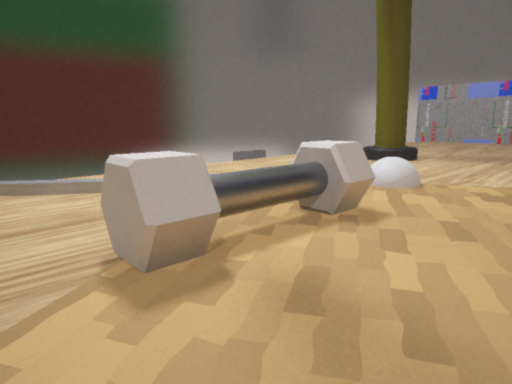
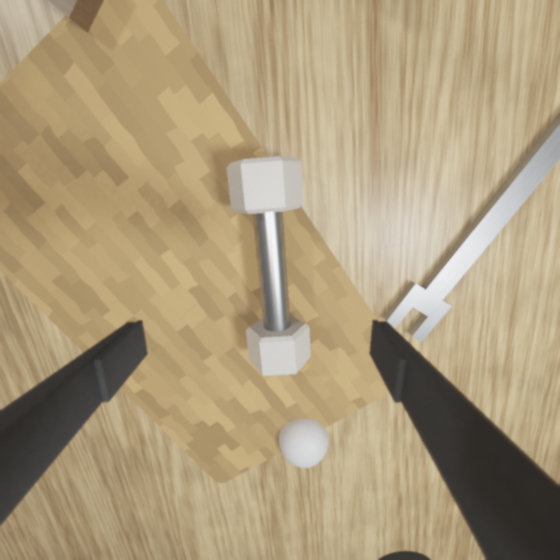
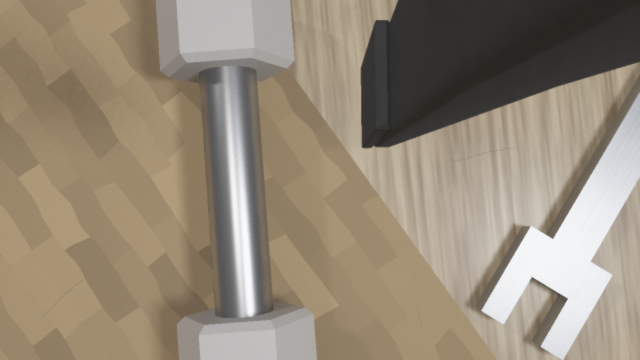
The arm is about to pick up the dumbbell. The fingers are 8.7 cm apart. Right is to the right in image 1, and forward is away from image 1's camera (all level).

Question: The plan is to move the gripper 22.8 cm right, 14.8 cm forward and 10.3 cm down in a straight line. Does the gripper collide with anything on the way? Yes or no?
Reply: No
